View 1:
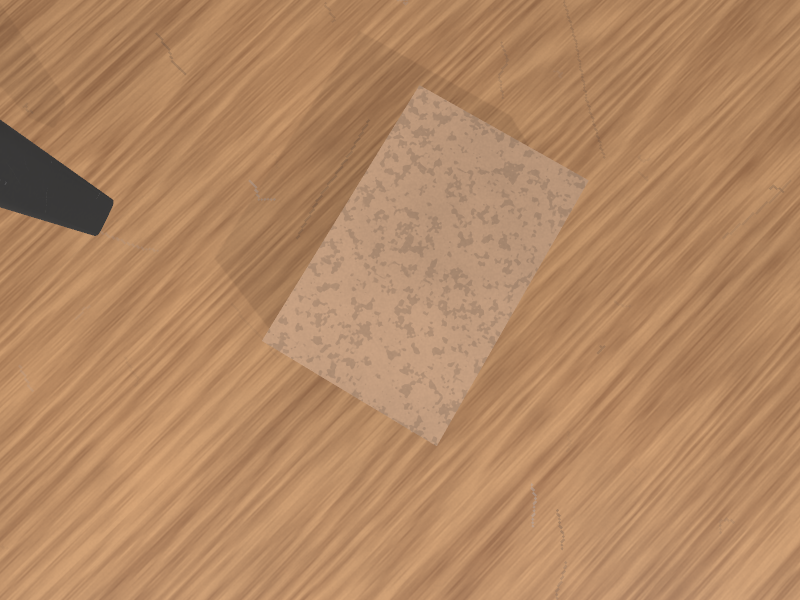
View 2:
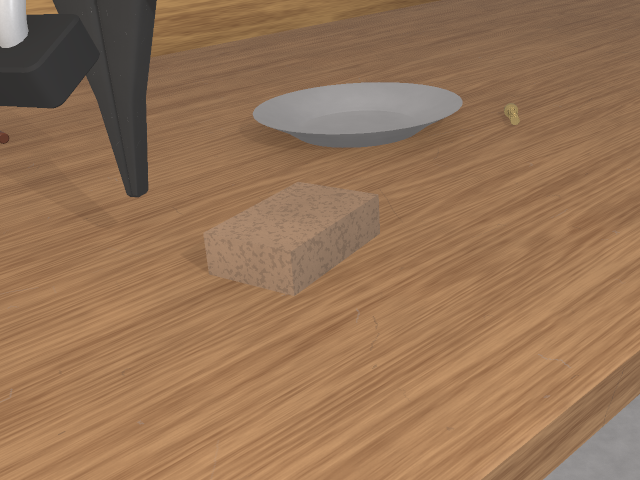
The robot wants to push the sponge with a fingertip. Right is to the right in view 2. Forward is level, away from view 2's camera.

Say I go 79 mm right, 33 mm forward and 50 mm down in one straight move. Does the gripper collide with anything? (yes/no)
yes
